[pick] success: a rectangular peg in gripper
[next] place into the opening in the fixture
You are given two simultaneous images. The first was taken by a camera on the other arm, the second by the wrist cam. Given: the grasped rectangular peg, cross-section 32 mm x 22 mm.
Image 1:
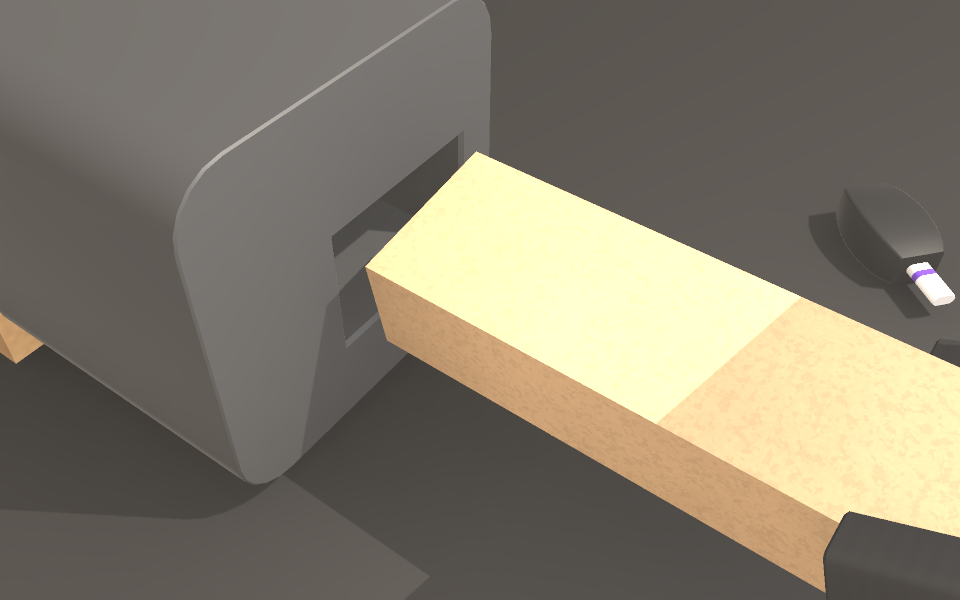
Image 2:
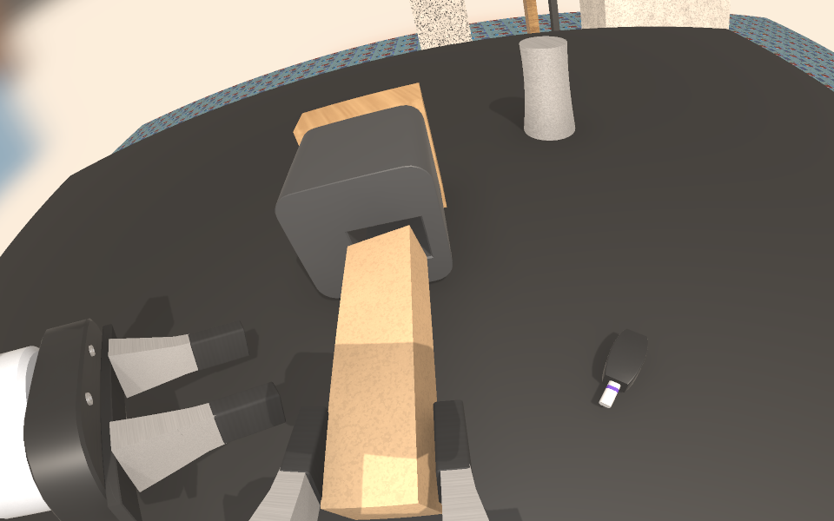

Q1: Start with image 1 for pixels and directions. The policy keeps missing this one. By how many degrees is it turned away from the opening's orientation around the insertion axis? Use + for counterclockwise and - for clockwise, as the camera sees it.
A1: 9.6°

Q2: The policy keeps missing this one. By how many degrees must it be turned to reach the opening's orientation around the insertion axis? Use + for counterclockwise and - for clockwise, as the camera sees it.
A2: -9.6°

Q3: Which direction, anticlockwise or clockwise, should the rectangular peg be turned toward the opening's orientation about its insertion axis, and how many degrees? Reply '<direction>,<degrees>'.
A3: clockwise,9.6

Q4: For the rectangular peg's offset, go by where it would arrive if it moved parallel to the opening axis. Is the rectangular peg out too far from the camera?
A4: No

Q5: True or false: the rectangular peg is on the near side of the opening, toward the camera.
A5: True

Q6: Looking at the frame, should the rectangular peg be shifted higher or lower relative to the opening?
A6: Lower

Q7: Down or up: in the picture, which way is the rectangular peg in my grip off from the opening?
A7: up

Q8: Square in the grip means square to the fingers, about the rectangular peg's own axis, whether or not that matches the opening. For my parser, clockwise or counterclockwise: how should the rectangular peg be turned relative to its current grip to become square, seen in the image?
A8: clockwise

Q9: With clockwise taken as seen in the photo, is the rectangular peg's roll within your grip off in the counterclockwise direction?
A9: Yes
